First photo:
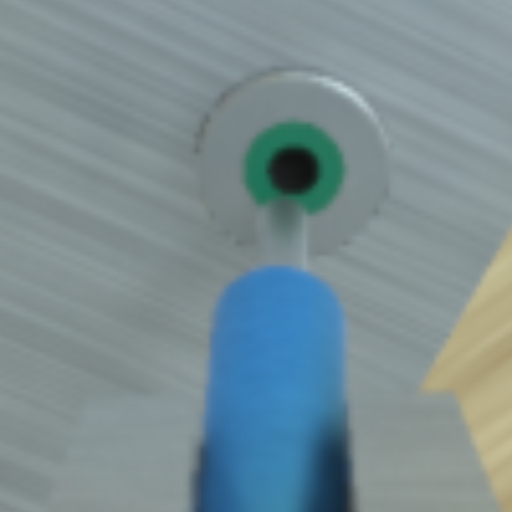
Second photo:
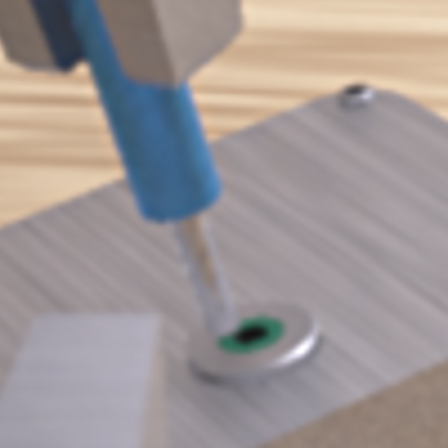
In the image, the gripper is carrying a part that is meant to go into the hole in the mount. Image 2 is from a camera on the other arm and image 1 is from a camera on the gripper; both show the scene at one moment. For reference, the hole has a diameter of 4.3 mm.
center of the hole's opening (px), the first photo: (293, 170)
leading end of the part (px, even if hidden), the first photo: (282, 217)
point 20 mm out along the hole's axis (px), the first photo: (297, 266)
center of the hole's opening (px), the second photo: (250, 335)
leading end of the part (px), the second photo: (224, 330)
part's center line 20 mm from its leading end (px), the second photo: (175, 183)
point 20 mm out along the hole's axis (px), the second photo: (214, 183)
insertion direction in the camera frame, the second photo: [0.18, 0.83, 0.53]
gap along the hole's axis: 2 mm
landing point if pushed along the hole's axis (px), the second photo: (228, 347)
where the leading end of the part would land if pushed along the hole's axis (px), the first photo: (282, 207)
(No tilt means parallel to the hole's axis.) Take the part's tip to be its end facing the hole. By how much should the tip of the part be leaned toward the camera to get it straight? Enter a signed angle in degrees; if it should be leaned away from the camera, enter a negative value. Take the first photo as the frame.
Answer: -4°
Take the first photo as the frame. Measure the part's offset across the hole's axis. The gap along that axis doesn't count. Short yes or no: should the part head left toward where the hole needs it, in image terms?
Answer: No
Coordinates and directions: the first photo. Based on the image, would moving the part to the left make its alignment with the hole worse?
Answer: Yes
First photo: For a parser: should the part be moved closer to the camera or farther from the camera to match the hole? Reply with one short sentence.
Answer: It should be moved closer to the camera.
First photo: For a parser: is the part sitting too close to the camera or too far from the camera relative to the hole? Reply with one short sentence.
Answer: It is too far from the camera.
